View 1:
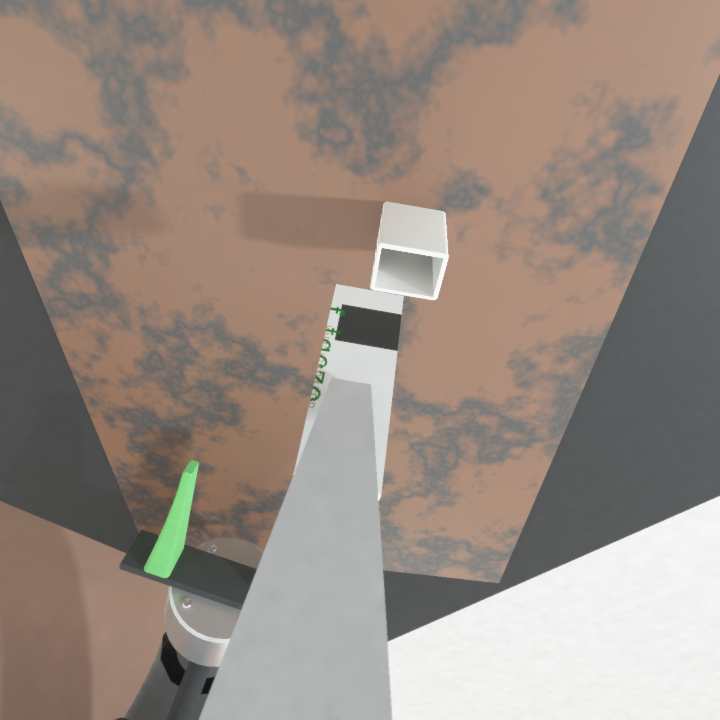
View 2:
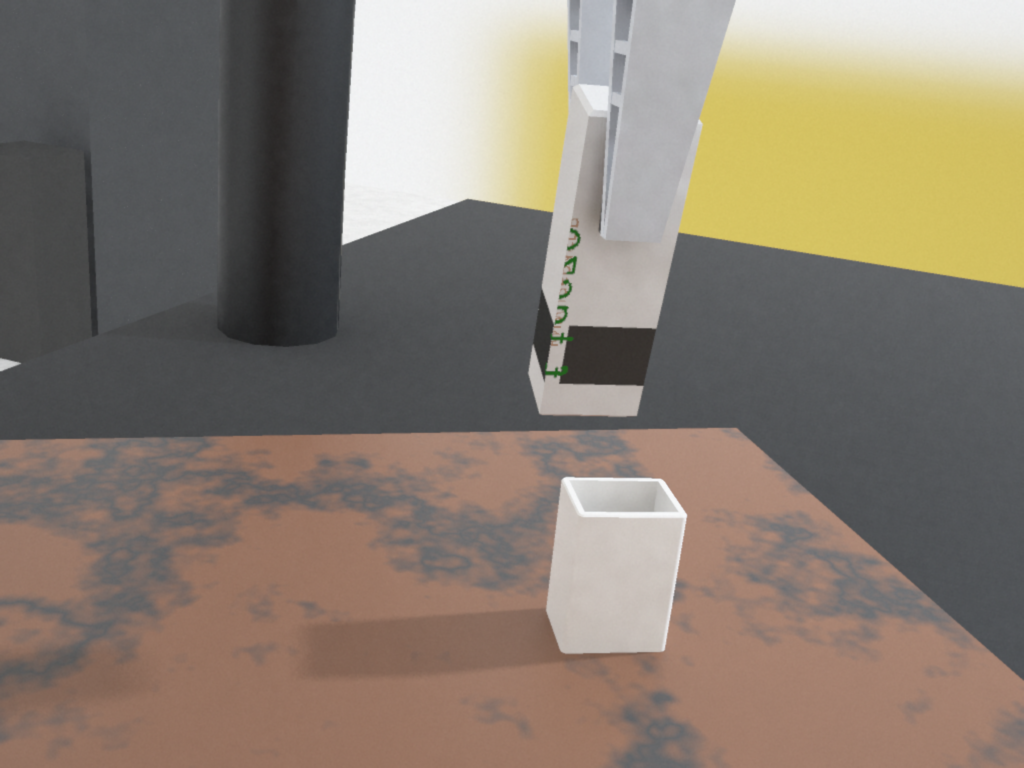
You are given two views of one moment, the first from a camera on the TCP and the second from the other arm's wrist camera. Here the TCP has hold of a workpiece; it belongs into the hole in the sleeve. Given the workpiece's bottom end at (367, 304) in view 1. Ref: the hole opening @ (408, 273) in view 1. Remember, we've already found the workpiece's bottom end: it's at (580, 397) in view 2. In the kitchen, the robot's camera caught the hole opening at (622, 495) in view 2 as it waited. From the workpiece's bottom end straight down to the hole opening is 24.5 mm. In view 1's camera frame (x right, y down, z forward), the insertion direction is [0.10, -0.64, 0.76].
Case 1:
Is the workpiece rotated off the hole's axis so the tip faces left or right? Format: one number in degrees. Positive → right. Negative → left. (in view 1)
1.6

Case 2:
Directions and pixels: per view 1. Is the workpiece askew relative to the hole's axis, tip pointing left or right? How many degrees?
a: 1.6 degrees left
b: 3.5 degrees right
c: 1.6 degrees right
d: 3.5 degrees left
c

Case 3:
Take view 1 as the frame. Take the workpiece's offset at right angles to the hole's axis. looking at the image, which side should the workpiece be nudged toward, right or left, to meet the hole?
right

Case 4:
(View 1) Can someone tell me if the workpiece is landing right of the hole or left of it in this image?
It's landing left of it.

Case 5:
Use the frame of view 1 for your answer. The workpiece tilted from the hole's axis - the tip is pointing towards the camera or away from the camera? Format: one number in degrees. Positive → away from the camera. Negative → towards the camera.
-13.2

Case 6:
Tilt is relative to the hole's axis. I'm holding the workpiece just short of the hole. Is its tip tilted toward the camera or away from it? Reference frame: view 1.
Toward the camera.

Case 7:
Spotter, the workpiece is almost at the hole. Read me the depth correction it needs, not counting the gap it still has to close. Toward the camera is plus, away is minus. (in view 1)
-1.0 mm

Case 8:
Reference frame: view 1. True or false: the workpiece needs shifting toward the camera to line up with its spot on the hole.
False
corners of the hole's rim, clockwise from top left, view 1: (381, 247), (443, 258), (433, 297), (374, 287)
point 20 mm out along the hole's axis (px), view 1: (406, 303)
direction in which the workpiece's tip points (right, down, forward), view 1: [0.13, -0.79, 0.60]
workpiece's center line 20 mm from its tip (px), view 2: (595, 320)
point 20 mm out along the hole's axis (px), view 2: (634, 417)
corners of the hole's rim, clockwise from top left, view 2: (568, 479), (658, 481), (679, 512), (584, 512)
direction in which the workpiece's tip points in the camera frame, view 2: [-0.12, 0.83, 0.55]
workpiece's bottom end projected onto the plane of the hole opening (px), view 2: (568, 495)
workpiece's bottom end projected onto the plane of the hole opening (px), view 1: (372, 267)

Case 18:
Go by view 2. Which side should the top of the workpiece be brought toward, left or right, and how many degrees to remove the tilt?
Left, 3.4°

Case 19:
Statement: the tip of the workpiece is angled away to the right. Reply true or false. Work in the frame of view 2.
false
